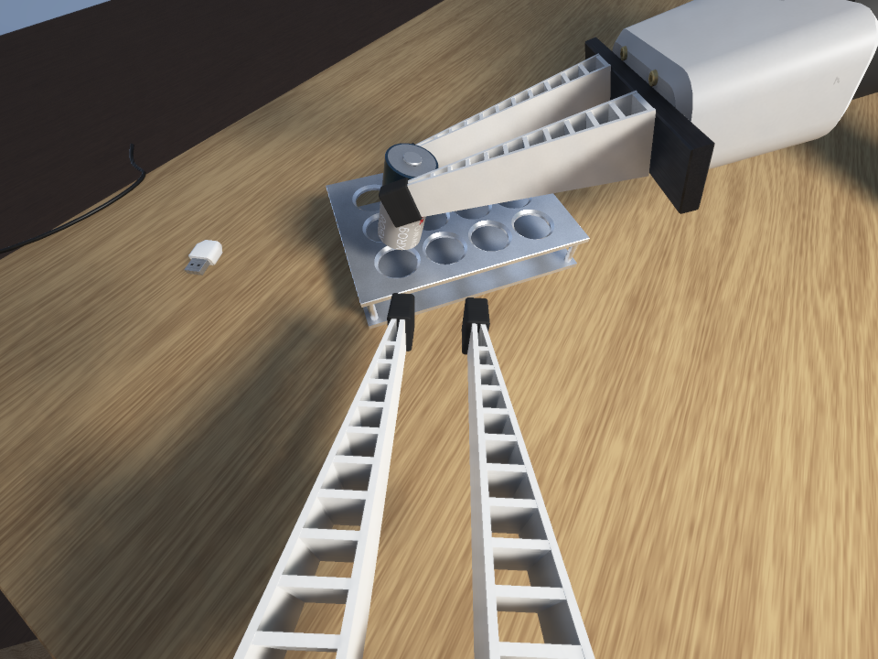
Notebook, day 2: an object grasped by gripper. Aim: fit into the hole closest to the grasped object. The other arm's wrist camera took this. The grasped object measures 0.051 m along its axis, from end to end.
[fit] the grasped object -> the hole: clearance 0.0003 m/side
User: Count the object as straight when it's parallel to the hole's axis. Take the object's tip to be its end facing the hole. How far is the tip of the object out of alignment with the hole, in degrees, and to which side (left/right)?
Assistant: 13 degrees, left
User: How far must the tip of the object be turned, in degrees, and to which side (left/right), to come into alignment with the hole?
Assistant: 13 degrees, right
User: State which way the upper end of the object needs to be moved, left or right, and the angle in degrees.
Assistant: Left, 13 degrees
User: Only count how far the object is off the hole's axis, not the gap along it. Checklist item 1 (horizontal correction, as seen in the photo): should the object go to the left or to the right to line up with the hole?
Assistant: Left
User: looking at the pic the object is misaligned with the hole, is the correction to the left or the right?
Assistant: to the left
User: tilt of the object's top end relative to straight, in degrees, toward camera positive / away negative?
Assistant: +4°
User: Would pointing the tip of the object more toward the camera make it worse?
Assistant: No
